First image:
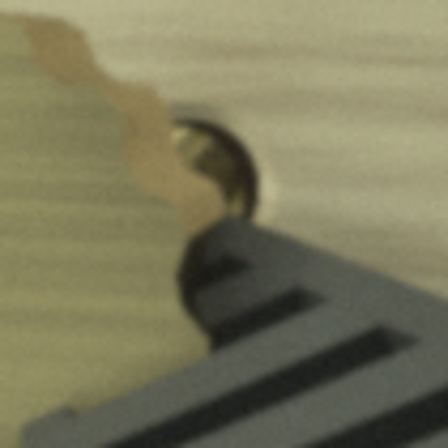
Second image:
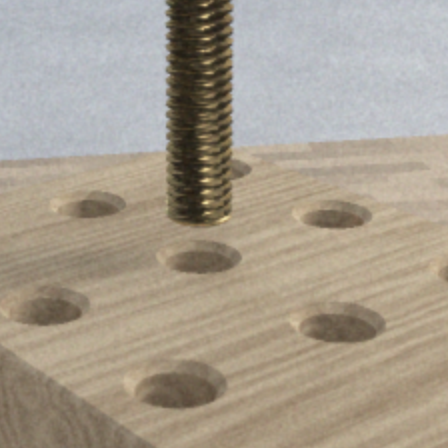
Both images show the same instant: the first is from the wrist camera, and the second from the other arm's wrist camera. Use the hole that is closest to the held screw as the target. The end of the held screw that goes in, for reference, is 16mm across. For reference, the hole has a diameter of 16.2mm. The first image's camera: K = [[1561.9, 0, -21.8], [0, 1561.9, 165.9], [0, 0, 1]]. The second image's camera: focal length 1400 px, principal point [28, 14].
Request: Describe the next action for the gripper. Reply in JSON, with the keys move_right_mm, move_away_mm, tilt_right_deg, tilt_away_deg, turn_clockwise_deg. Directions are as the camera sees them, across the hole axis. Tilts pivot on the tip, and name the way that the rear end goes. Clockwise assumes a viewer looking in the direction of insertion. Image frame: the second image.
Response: {"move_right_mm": -0.1, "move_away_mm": 0.0, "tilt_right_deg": 0, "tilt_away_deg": 0, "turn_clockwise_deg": 0}
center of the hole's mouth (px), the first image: [187, 189]
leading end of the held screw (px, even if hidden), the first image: [171, 196]
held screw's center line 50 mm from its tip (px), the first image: [52, 250]
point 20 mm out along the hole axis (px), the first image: [154, 204]
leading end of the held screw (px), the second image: [199, 215]
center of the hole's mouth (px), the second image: [198, 256]
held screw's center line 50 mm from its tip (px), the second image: [199, 9]
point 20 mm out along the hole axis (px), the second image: [198, 176]
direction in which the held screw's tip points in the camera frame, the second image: [0.03, 0.97, 0.22]
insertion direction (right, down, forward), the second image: [0.03, 0.97, 0.22]
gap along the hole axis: 10.2 mm
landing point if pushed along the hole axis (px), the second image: [199, 256]
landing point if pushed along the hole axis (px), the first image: [187, 189]
